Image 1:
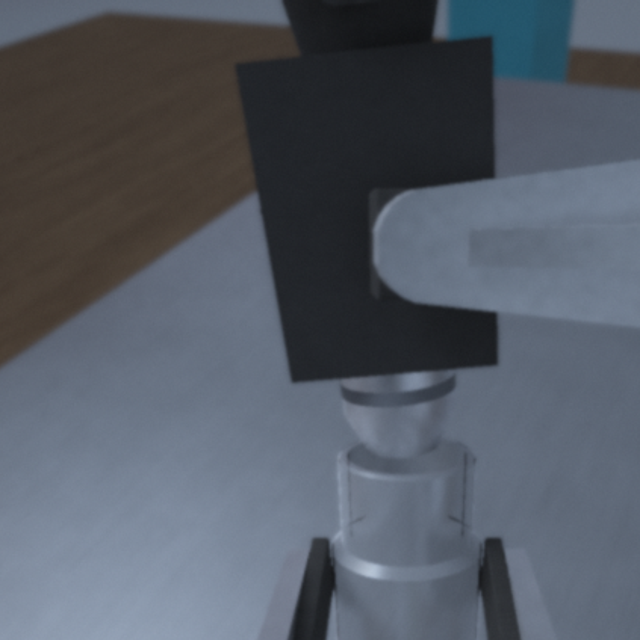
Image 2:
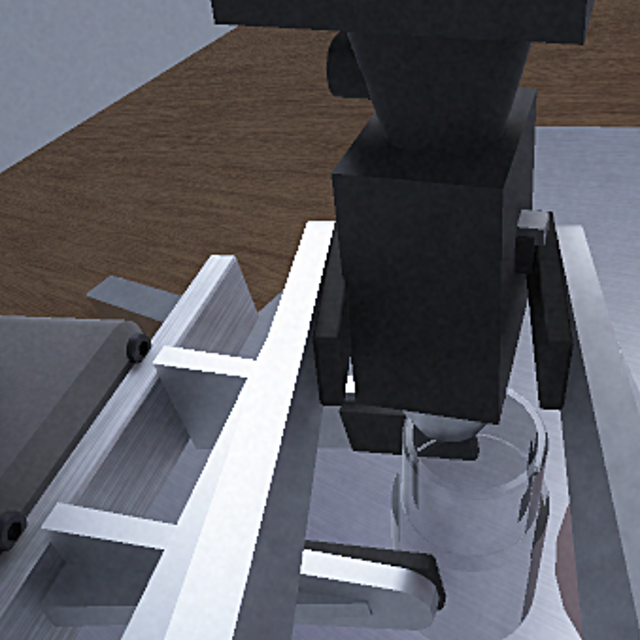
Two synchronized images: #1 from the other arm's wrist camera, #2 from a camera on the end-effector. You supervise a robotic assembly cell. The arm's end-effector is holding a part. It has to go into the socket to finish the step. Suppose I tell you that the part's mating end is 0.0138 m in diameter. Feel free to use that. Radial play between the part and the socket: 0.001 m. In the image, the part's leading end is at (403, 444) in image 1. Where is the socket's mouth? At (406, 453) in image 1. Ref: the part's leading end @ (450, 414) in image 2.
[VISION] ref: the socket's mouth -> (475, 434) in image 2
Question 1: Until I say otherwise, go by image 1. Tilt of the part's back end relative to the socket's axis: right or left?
Left
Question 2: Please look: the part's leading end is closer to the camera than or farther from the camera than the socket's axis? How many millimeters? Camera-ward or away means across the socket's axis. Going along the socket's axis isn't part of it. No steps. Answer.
Closer, 3 mm
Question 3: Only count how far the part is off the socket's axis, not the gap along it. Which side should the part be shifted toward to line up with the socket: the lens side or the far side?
the far side
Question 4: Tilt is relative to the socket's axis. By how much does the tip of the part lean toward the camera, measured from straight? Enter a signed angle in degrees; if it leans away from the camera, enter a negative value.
-4°
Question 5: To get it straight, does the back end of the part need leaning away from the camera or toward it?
Away from the camera
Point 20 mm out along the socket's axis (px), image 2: (484, 318)
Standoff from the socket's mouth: 2 mm
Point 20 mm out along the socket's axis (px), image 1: (406, 292)
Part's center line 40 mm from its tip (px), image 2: (443, 119)
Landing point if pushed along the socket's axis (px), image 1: (404, 462)
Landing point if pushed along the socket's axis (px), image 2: (450, 426)
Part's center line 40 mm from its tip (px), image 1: (366, 51)
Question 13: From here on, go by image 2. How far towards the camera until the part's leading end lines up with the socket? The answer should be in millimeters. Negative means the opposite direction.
1
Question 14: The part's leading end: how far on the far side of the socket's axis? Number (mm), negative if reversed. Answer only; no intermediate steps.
1
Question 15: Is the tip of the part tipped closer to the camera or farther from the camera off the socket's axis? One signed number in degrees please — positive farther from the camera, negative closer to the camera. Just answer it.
-6
